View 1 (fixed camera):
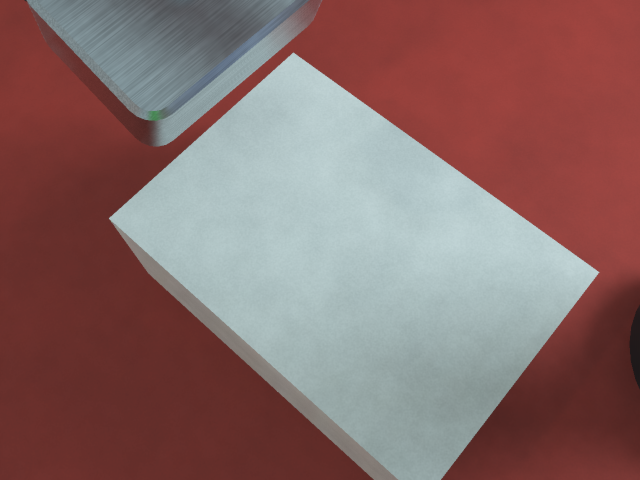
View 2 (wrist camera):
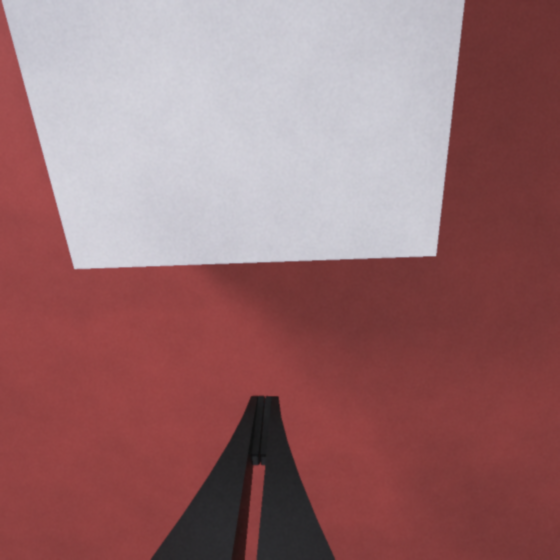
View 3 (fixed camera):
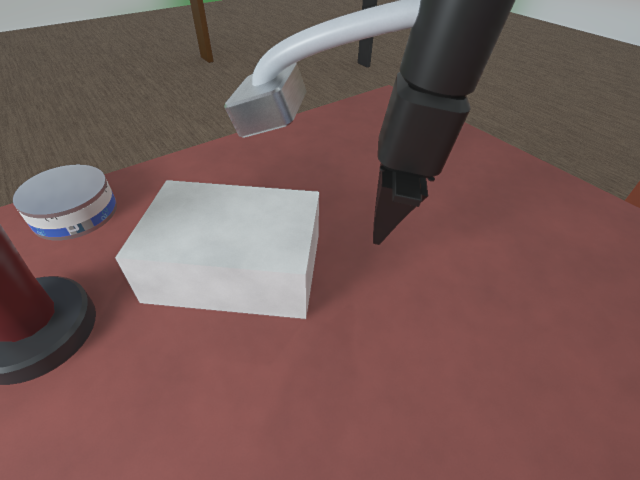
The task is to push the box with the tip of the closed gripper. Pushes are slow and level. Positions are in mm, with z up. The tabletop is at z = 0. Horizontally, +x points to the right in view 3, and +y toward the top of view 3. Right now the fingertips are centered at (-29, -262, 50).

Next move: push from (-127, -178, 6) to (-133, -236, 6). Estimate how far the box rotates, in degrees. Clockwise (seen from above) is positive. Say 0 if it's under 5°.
23
